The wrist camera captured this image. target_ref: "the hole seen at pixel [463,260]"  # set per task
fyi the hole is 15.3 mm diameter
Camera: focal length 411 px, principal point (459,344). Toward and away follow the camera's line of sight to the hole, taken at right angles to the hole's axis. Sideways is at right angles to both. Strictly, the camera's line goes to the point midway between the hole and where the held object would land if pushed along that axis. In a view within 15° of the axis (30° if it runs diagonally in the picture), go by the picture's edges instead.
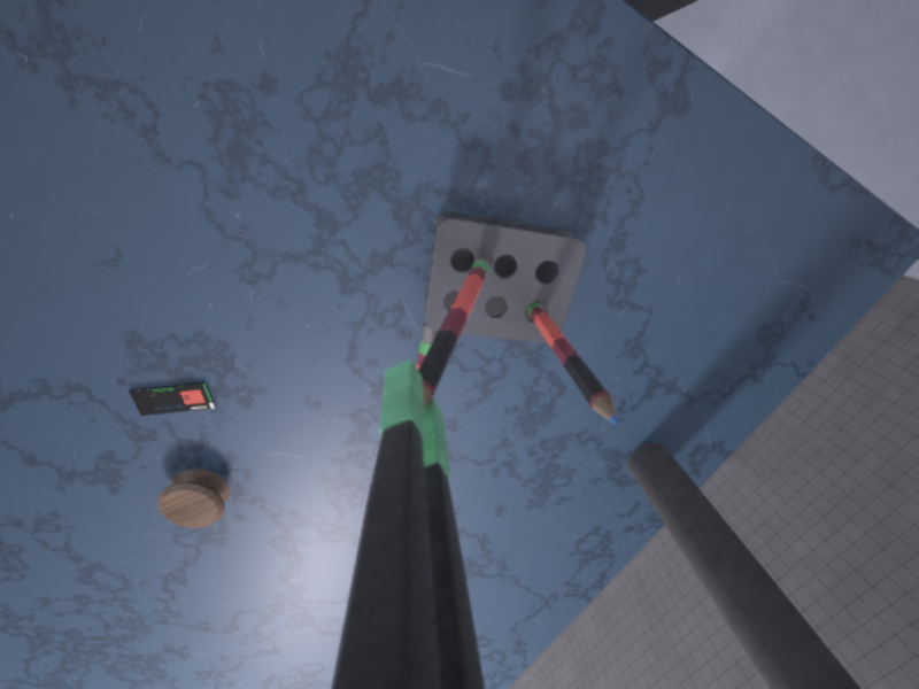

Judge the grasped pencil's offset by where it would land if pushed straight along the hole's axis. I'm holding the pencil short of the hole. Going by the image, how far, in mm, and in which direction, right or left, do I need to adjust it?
12.9 mm, left
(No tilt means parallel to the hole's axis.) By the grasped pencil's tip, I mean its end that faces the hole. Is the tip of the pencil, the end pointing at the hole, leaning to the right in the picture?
Yes
